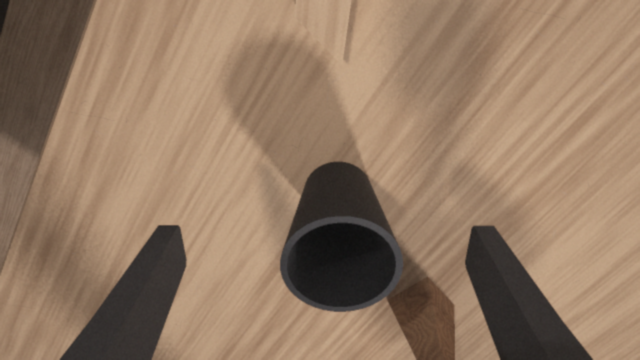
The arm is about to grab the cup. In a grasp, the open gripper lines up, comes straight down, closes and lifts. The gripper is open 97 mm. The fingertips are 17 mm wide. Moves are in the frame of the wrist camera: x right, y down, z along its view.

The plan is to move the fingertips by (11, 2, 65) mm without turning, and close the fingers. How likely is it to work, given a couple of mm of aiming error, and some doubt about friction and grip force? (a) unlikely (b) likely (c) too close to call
b

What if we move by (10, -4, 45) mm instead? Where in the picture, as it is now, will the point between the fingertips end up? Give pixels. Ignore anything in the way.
(347, 220)

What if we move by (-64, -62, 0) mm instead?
(136, 60)

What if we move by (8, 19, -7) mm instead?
(350, 306)

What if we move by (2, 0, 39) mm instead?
(328, 231)
